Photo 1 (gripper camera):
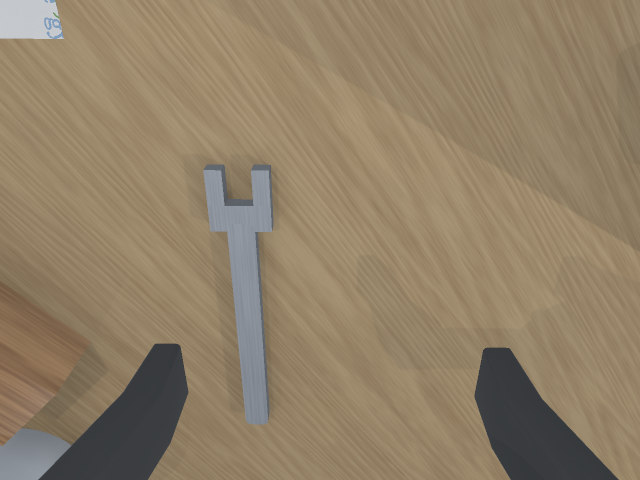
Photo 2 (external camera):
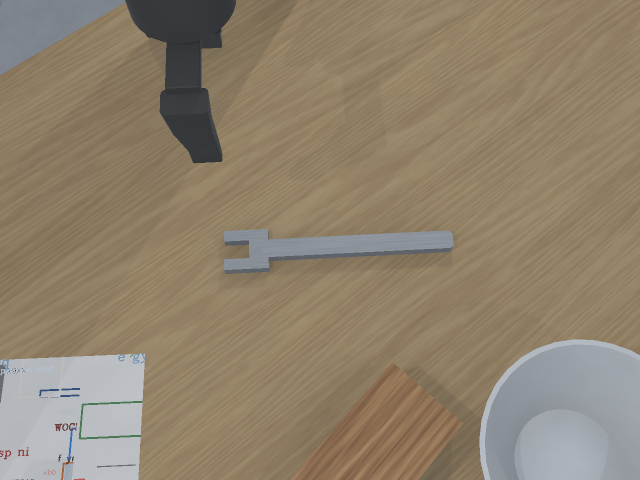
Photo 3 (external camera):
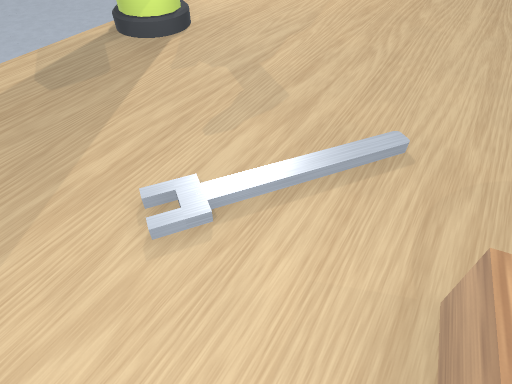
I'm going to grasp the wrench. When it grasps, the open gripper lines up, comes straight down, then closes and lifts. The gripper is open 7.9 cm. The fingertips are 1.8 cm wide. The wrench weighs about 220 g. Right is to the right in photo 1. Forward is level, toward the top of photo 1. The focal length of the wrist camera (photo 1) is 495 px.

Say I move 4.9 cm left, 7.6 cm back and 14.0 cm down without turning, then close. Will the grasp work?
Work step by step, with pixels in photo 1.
Open fingertips: (181, 300) and (314, 302)
Their height above the table: 0.6 cm
Way in: clear.
The fingers overlap it by 0.3 cm from their tips.
Width at the pads: 1.4 cm
Once gripped, the pads press on it head-on.
Weight: about 220 g
Center of mass: (248, 299), 0.0 cm horizontally from the middle of where it's gripped
The pads can hold that.
Answer: Yes.
